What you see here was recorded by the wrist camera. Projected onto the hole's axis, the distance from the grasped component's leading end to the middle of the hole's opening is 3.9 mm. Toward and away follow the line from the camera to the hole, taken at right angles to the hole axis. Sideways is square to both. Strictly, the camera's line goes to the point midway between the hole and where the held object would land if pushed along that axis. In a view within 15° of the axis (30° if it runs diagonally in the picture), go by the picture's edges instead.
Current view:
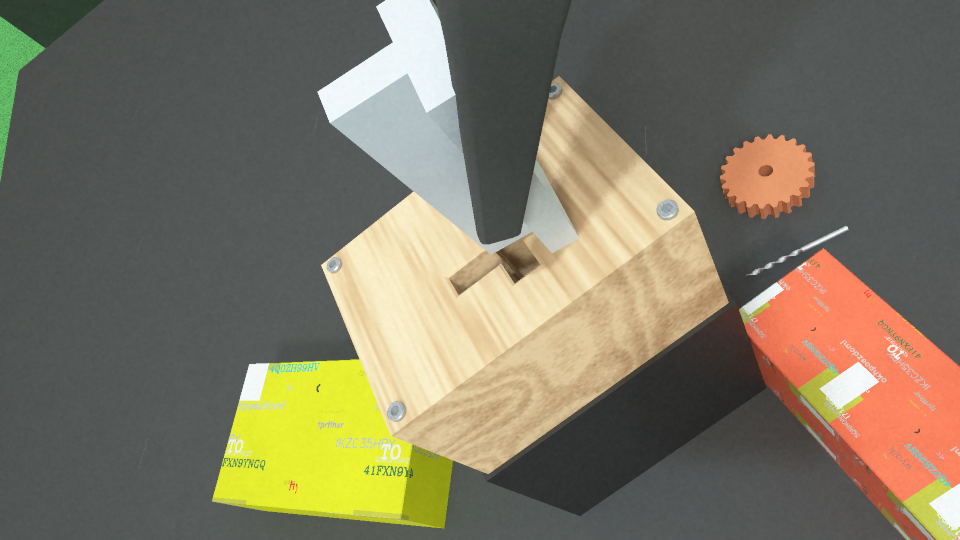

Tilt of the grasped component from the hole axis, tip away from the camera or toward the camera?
Away
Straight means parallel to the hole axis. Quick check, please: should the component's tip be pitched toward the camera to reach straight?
Yes
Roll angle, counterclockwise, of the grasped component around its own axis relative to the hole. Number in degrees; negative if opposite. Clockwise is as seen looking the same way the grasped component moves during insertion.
-9
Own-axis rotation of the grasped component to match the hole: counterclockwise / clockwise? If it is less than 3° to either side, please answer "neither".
Counterclockwise
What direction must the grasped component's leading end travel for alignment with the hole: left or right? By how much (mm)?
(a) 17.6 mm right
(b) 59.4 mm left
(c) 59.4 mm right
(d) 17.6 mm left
d
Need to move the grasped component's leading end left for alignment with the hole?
Yes
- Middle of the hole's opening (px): [485, 260]
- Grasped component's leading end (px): [522, 223]
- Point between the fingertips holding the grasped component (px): [475, 182]
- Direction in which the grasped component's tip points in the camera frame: [0.34, 0.24, 0.91]
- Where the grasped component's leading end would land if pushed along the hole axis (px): [527, 229]
